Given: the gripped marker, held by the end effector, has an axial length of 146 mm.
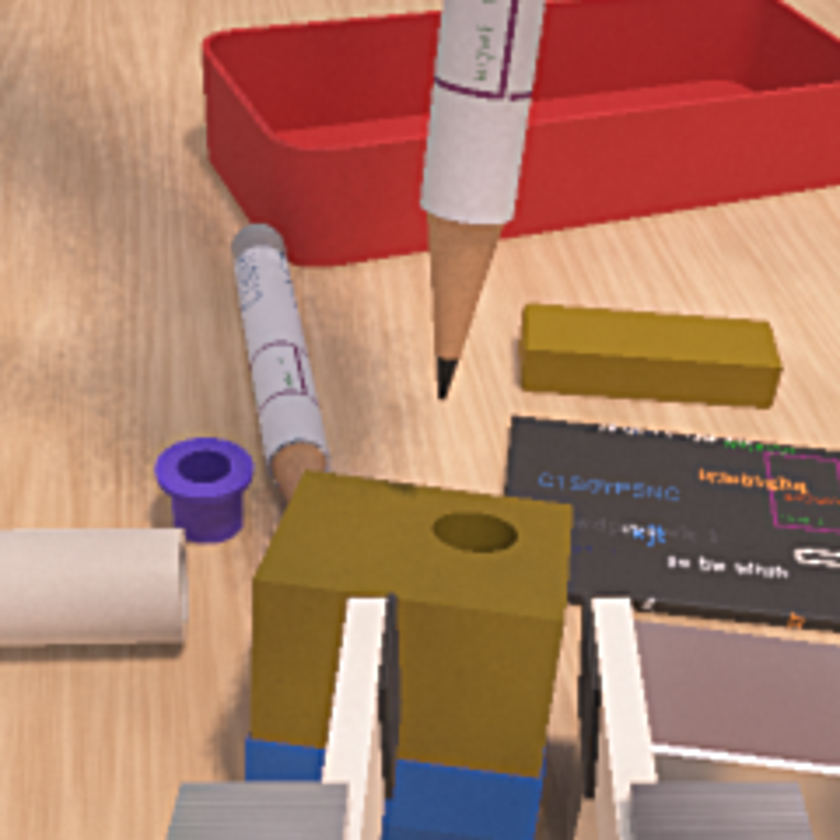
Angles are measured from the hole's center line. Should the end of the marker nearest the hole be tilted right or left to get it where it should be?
right

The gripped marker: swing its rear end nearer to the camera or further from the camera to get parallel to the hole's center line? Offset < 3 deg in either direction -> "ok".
ok

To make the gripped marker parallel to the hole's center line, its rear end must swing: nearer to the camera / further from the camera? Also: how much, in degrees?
further, 0.9 deg

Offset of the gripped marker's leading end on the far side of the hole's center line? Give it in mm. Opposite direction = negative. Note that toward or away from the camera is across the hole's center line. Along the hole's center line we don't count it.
3.3

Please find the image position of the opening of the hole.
(475, 531)

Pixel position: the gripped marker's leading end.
(441, 398)

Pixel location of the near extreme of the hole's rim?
(473, 552)

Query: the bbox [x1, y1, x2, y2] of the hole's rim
[432, 512, 518, 552]

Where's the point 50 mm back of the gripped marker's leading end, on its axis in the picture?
(477, 124)

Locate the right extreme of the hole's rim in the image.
(518, 536)

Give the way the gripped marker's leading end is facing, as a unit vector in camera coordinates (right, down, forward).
[-0.14, 0.83, 0.54]

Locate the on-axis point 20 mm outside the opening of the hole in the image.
(486, 438)

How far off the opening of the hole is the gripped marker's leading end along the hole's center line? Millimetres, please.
25.6 mm

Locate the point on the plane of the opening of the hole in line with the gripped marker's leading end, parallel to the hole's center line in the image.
(430, 519)

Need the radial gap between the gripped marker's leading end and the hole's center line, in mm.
9.7 mm
